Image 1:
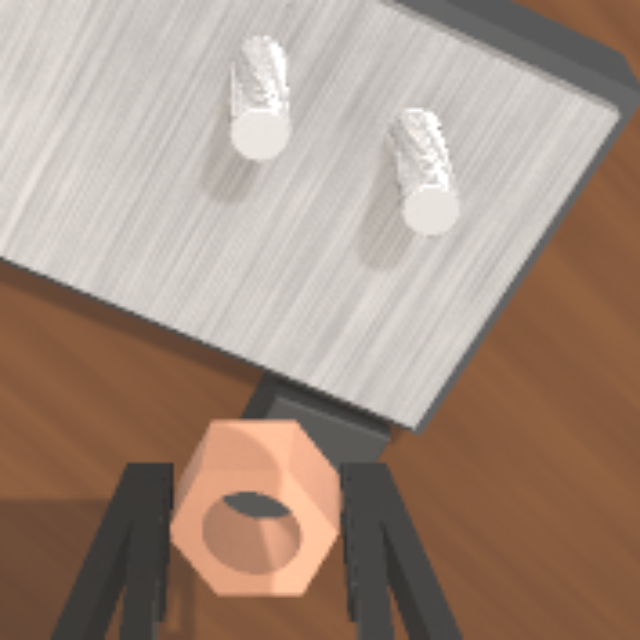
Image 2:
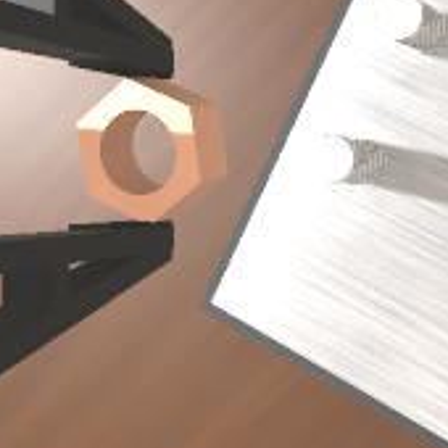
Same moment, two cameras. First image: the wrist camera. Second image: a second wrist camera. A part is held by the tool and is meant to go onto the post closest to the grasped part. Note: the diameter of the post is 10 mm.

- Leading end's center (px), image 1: (261, 479)
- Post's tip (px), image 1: (260, 135)
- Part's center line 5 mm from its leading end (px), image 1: (255, 510)
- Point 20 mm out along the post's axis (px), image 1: (260, 200)
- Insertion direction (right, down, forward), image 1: [0.00, -0.36, 0.93]
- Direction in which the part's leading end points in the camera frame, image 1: [0.12, -0.33, 0.94]
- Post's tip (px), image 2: (330, 159)
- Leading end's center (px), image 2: (169, 146)
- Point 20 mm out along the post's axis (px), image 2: (298, 156)
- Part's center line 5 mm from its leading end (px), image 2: (150, 149)
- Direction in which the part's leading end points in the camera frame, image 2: [0.36, -0.12, 0.93]
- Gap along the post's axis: 77.0 mm
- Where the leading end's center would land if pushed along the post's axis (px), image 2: (338, 159)
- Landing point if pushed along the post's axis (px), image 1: (259, 144)
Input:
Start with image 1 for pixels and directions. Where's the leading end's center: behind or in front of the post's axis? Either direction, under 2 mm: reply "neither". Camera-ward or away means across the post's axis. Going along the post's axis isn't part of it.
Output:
neither
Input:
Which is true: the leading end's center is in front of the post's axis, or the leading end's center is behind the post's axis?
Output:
Behind
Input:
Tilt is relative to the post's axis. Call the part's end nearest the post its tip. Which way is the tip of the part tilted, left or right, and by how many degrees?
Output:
Right, 7 degrees
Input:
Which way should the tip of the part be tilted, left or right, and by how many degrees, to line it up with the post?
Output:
Left, 7 degrees
